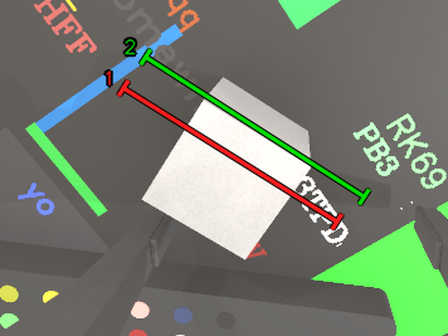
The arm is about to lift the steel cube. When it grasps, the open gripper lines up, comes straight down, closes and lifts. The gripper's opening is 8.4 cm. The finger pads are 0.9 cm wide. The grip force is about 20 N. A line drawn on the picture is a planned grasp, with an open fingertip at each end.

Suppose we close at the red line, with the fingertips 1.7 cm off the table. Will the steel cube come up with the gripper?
Yes
